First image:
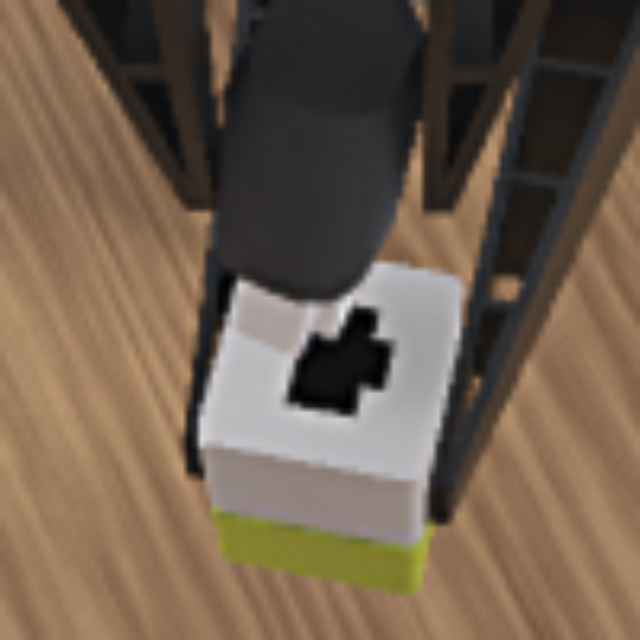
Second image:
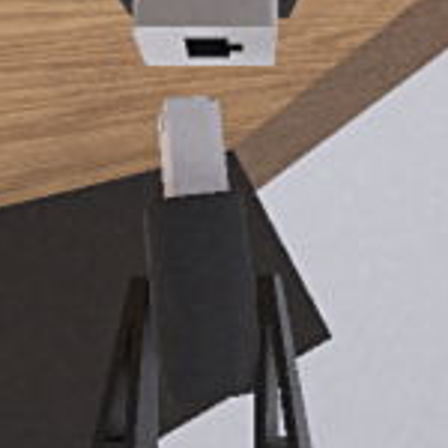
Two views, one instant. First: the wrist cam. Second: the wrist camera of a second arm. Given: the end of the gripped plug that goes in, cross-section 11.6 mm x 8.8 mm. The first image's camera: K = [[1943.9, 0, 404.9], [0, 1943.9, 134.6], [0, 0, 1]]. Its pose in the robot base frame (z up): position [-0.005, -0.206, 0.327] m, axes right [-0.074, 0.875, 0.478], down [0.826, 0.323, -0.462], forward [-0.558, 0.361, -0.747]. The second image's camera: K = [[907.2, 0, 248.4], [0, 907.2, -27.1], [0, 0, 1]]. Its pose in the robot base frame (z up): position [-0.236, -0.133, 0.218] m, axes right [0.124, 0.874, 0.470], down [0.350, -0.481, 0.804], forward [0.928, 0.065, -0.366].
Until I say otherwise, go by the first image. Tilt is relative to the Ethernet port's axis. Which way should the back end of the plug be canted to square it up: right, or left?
It should be canted left.
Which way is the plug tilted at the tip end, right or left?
Left
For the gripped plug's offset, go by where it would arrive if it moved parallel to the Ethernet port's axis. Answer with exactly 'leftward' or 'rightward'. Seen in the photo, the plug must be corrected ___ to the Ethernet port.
rightward
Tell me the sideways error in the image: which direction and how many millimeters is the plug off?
Left, 3.6 mm
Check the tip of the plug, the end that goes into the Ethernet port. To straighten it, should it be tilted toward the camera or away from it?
Toward the camera
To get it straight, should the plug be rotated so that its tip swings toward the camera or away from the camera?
Toward the camera
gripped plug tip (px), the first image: (291, 296)
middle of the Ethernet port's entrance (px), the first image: (332, 356)
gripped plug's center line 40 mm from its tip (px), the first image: (332, 59)
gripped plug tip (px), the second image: (181, 105)
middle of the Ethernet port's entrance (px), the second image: (207, 48)
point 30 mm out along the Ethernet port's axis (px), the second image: (204, 237)
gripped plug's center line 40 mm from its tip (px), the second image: (209, 376)
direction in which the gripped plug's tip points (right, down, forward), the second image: [-0.13, -0.93, 0.34]
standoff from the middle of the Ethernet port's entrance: 9.6 mm
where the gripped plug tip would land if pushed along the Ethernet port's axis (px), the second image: (183, 47)
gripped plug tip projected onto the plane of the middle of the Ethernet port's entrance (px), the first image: (295, 343)
